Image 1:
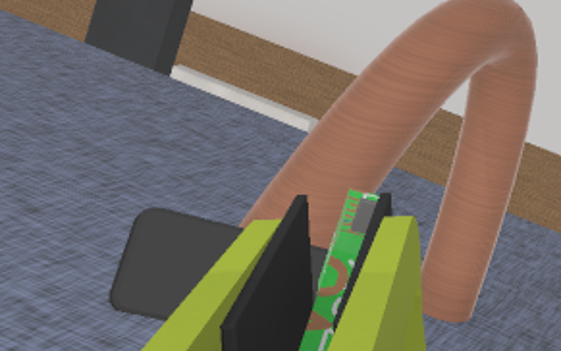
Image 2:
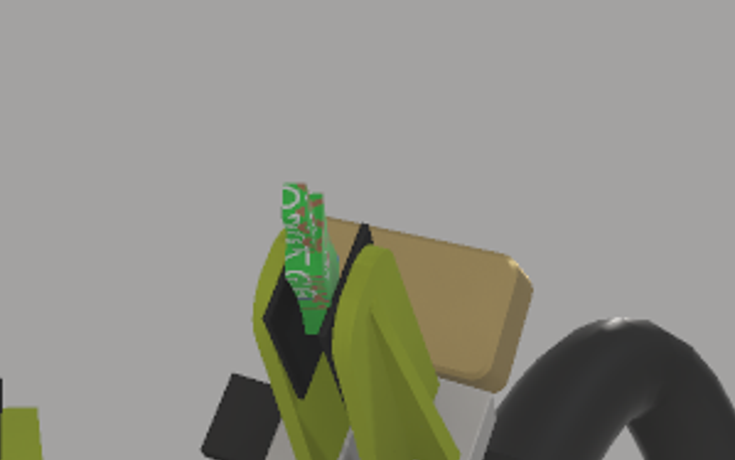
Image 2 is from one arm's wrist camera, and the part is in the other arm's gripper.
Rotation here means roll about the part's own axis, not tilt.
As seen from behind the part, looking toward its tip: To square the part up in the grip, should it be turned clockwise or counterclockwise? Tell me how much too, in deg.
counterclockwise, 19 deg
